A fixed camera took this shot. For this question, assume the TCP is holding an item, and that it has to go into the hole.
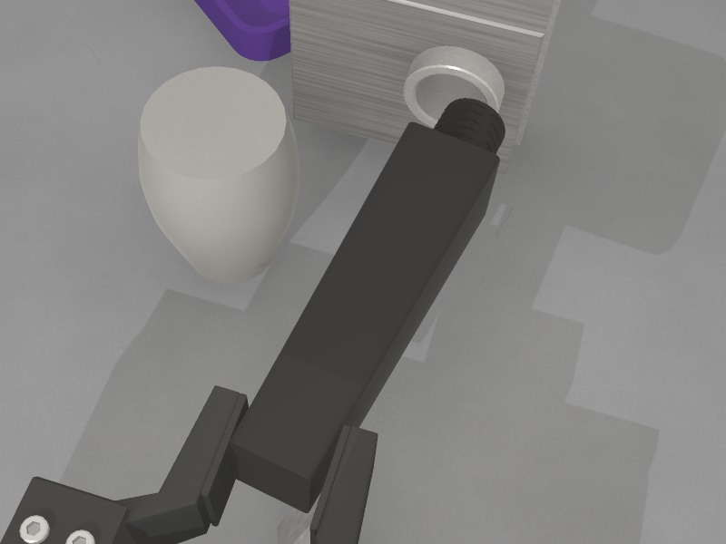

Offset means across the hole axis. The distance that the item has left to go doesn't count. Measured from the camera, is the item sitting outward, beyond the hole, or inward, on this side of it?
Outward

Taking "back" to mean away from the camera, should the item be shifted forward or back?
forward

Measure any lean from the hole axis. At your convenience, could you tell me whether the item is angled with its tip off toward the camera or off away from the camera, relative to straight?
Away

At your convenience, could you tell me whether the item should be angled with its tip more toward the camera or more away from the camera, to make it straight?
Toward

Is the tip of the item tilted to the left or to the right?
The tip is tilted to the right.

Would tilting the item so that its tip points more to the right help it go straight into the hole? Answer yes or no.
no

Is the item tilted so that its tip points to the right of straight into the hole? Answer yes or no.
yes

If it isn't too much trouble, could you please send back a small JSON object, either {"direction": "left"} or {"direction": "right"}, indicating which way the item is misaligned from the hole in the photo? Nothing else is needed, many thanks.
{"direction": "right"}

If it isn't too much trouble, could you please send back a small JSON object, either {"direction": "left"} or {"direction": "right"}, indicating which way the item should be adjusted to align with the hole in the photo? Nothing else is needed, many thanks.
{"direction": "left"}

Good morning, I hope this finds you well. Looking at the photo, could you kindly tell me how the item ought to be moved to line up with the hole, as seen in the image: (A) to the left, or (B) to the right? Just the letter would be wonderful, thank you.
A
